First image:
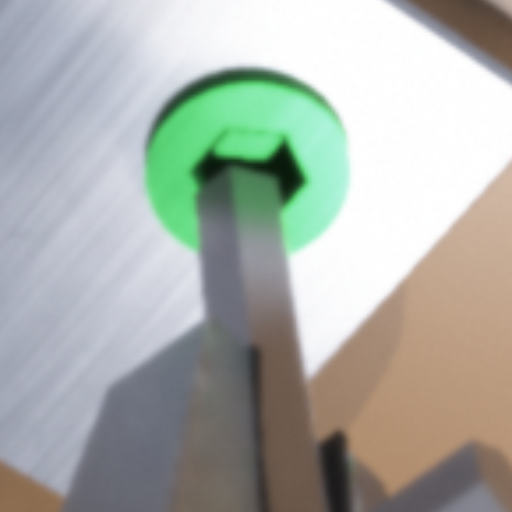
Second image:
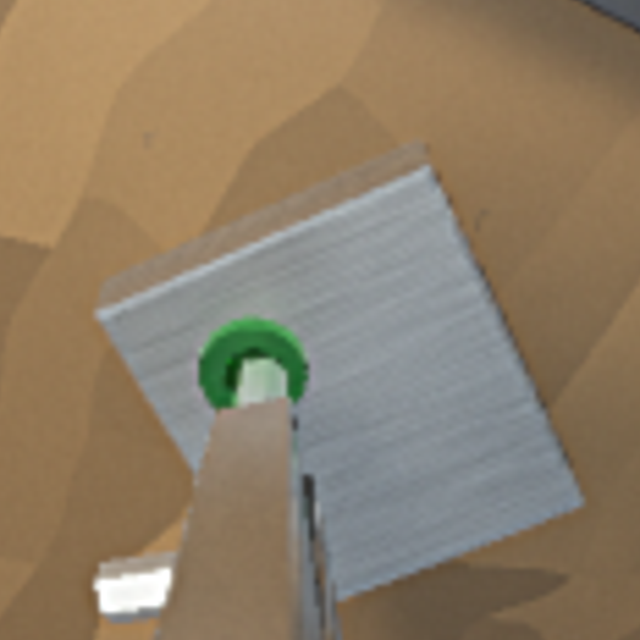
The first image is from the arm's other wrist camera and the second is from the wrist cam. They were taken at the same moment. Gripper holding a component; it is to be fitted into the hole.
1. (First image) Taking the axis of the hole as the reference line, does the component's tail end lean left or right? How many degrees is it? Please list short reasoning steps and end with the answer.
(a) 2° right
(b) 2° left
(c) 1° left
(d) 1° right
Tip at [238, 202]
30 mm back along its center line: [271, 482]
If it were straight, that would be at [252, 471]
The difference has a component of 18.2 px right
At about 16.91 px/mm, that's 18.2 / 16.91 = 1.1 mm
Its tail end leans asin(1.1 / 30) = 2° that way, so its tip points left
Answer: a
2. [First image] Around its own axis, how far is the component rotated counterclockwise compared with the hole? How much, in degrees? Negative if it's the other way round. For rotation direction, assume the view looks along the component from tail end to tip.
-13
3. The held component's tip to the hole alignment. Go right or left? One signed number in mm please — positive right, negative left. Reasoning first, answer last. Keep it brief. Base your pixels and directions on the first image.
Tip at [238, 202], hole at [249, 176]
Gap along the axis ≈ 1.6 mm
Pushed straight in, it lands at [237, 190]
Its miss has a component of 12.4 px left
Scale that way ≈ 14.13 px/mm
Offset = 12.4 / 14.13 = 0.9 mm
Answer: +0.9
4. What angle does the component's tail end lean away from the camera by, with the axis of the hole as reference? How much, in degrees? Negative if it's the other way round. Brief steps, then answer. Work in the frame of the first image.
If it were straight, the component would be seen about 32° from end-on
It's seen about 34° from end-on
Its tail end leans 34 - 32 = 2° farther from the camera, so its tip points closer to the camera
Answer: +2
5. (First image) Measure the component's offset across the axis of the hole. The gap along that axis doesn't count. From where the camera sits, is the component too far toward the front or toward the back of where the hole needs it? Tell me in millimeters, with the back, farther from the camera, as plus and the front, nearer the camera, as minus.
+1.1 mm
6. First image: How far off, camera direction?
1.1 mm too far from the camera.
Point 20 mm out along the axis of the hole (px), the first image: [259, 340]
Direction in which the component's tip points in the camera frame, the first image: [-0.08, -0.46, 0.88]
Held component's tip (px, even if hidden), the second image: [261, 377]
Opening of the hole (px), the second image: [252, 375]
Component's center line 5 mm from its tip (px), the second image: [260, 395]
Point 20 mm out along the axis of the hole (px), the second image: [248, 458]
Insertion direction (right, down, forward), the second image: [0.01, -0.39, 0.92]
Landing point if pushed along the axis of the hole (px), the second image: [262, 371]
